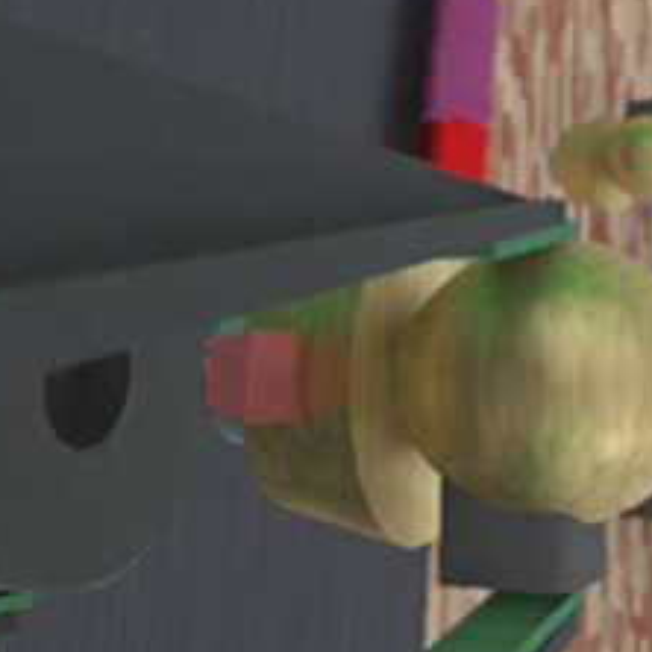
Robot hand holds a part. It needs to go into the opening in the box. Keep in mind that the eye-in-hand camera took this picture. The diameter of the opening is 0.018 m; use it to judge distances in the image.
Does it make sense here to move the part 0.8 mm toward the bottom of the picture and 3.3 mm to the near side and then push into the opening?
Yes. It's already straight, so go ahead.
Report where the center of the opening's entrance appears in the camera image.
(94, 377)
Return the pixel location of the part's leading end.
(237, 375)
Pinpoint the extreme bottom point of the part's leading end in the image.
(233, 439)
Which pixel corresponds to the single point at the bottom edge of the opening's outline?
(88, 449)
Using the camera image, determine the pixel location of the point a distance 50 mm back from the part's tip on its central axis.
(622, 379)
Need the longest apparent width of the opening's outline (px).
144 px
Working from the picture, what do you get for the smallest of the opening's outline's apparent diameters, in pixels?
86 px
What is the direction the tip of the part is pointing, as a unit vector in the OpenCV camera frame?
[-0.94, 0.06, 0.33]
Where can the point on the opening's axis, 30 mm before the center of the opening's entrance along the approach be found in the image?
(303, 383)
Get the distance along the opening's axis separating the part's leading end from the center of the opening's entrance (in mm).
18.8 mm
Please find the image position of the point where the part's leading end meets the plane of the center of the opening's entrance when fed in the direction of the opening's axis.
(110, 371)
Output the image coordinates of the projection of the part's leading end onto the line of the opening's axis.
(223, 381)
